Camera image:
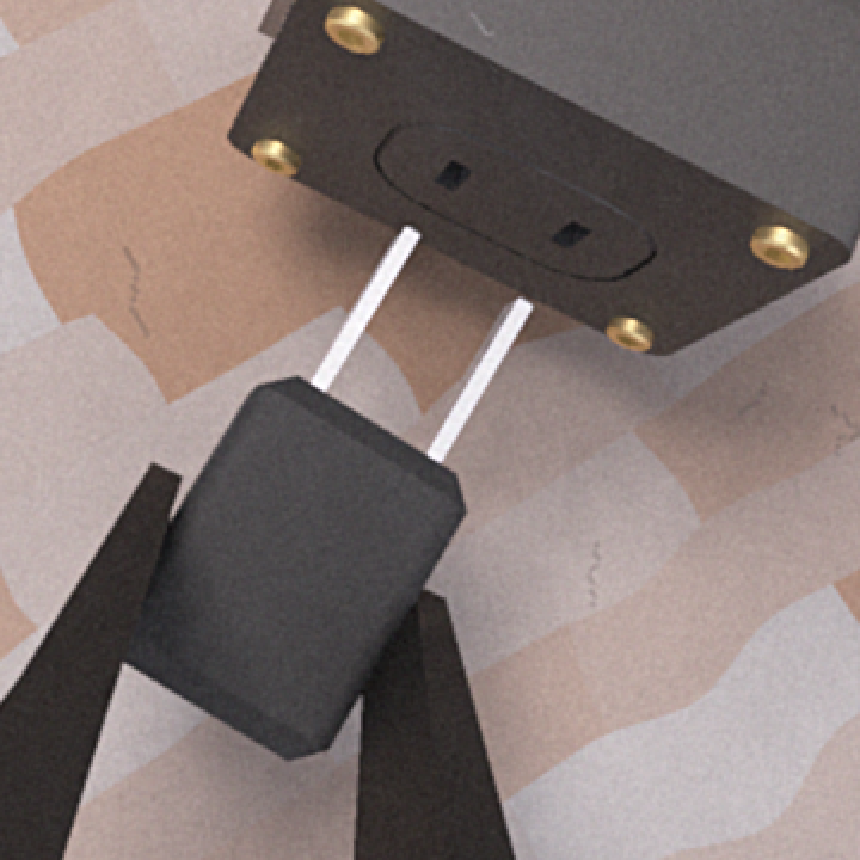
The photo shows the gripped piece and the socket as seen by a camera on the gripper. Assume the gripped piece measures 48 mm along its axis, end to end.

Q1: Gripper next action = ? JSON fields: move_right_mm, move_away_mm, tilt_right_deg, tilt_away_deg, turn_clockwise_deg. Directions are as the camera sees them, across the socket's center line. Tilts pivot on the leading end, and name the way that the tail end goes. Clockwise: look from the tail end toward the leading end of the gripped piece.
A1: {"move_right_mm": 1.7, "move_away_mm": -4.0, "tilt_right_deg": 7, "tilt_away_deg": -6, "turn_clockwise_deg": 1}

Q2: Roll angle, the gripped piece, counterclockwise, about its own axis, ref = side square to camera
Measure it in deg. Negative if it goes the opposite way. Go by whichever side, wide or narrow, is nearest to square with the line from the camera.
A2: -5.4

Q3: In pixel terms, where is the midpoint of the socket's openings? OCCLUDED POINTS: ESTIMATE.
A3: [511, 206]

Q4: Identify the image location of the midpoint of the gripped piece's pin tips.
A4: [465, 268]

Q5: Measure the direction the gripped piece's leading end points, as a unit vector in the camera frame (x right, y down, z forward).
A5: [0.51, -0.84, 0.19]

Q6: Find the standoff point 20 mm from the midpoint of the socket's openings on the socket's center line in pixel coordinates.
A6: [431, 391]

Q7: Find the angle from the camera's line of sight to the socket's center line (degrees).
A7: 68.4°

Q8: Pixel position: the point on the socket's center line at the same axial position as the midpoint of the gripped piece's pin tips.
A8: [487, 262]

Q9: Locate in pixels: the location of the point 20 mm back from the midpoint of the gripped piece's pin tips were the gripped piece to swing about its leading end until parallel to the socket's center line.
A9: [384, 454]

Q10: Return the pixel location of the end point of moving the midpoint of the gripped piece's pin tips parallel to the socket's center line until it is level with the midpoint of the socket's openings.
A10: [489, 212]

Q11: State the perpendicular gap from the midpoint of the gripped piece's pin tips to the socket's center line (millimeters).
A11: 4 mm
